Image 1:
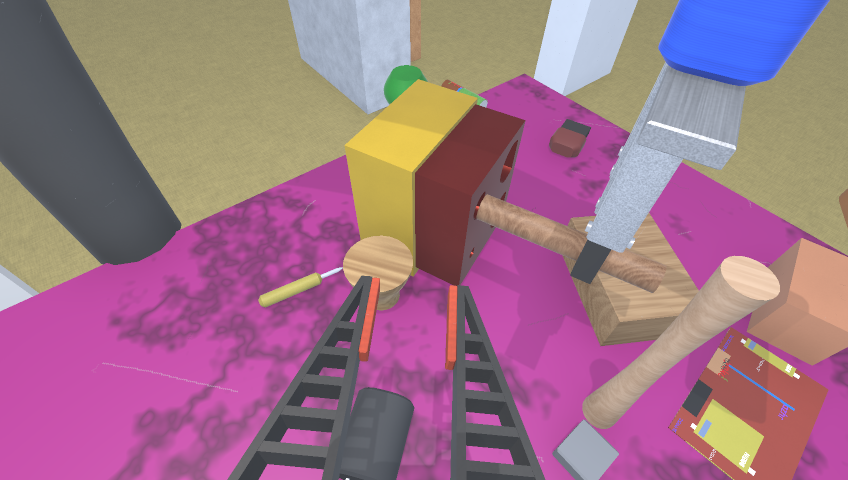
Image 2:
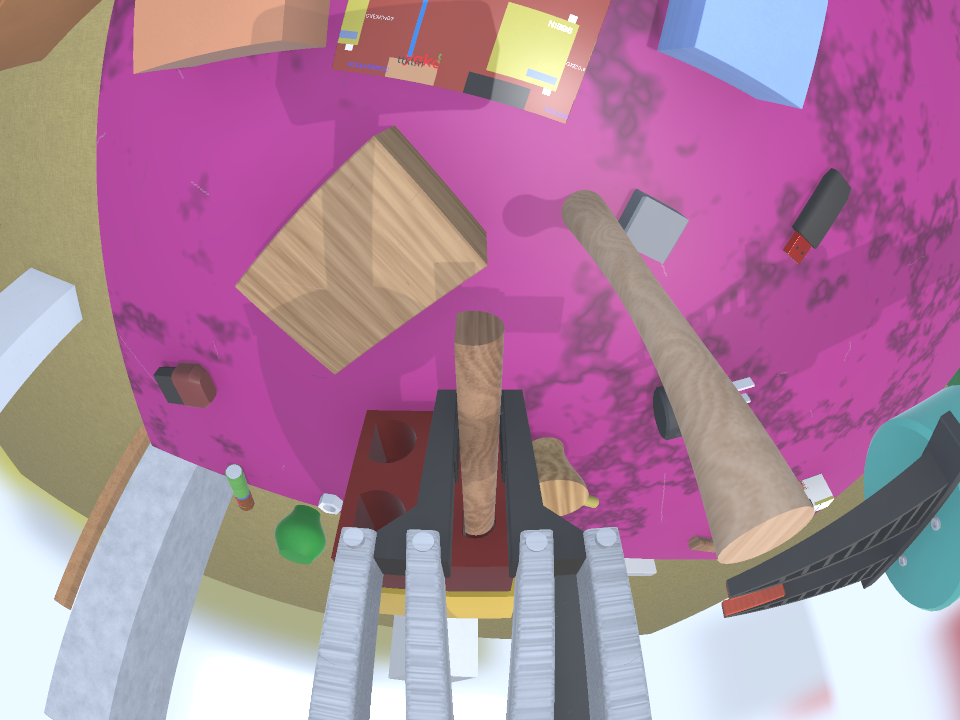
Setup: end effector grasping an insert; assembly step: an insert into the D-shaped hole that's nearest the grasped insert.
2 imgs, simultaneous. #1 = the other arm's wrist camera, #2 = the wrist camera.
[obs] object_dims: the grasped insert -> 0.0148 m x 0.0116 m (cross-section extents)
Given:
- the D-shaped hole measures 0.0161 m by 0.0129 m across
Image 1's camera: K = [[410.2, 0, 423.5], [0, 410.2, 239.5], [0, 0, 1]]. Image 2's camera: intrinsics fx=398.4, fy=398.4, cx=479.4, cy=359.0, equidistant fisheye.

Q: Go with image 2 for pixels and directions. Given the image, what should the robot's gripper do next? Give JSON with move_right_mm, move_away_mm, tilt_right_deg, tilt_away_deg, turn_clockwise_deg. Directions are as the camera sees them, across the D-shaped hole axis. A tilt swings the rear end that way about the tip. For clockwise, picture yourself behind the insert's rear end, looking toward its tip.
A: {"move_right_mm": -0.3, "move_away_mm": 0.2, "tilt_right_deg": 0, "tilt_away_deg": 0, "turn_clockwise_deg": 0}

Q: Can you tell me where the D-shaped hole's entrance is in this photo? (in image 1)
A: (480, 205)

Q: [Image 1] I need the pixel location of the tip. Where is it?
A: (482, 206)

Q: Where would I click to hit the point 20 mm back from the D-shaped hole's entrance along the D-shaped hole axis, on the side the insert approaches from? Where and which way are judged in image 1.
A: (514, 219)

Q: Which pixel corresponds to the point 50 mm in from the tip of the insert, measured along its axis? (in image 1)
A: (571, 243)

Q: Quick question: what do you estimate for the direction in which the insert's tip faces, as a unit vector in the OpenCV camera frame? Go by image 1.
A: [-0.86, -0.40, 0.31]

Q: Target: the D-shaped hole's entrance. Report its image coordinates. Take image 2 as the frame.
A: (475, 520)

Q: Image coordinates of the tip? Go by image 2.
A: (476, 519)

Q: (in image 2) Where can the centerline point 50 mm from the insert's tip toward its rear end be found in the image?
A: (474, 442)

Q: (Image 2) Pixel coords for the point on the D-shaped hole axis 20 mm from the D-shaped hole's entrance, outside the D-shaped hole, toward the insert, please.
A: (474, 495)

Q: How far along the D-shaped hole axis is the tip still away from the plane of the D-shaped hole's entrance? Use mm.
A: 1.5 mm

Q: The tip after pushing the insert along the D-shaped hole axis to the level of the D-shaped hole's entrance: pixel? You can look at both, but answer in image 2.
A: (476, 521)

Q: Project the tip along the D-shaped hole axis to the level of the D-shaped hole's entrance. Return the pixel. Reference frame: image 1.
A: (480, 205)
